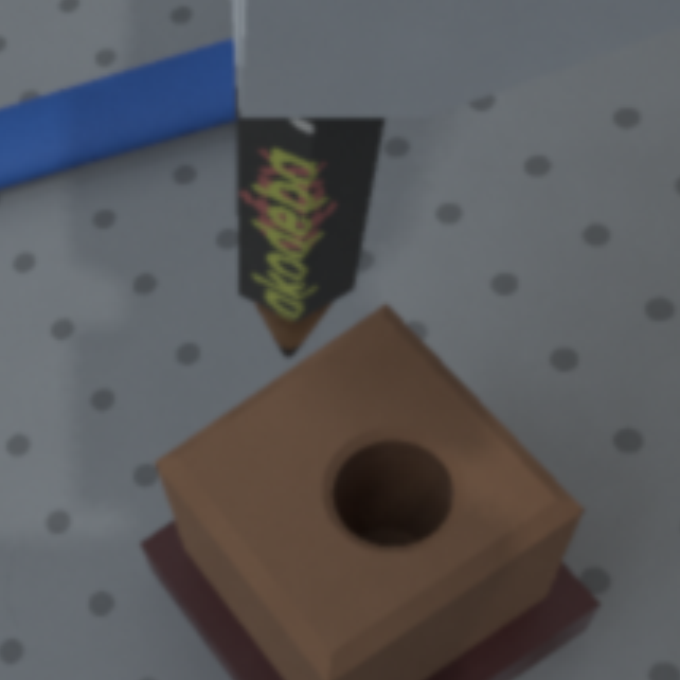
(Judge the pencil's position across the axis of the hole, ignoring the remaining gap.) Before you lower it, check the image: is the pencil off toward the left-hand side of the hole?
Yes
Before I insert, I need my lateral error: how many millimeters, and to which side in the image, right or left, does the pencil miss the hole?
10 mm, left
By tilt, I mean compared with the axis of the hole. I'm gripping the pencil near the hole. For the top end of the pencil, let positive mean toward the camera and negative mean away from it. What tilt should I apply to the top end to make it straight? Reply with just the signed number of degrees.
-6
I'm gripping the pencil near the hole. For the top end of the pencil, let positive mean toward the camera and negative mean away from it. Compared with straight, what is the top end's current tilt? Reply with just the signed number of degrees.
6
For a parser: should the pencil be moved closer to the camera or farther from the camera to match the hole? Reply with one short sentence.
It should be moved closer to the camera.
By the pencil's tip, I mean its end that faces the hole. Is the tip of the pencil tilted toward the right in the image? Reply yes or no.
no
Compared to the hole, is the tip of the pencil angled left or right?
Left.
